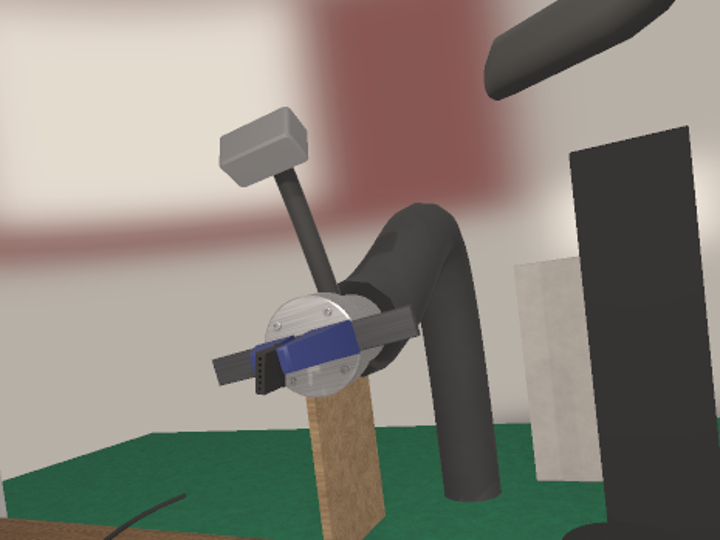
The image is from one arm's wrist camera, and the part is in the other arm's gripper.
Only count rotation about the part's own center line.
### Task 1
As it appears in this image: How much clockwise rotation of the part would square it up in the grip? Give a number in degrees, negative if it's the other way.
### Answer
-19
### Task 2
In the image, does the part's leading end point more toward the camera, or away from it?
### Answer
Toward
